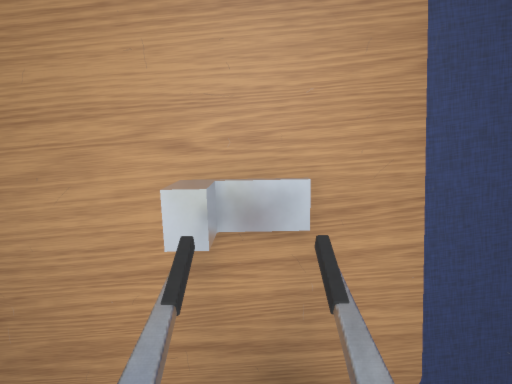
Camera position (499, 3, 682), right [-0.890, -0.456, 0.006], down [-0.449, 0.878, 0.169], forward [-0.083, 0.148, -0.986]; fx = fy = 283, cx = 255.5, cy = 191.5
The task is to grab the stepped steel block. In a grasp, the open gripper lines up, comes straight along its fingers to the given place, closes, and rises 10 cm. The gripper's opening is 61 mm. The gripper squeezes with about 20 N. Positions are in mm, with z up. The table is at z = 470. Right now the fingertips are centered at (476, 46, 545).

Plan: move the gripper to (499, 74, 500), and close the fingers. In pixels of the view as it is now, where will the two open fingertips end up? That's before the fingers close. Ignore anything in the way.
(159, 240) and (251, 239)

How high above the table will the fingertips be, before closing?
30 mm

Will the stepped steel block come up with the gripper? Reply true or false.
true
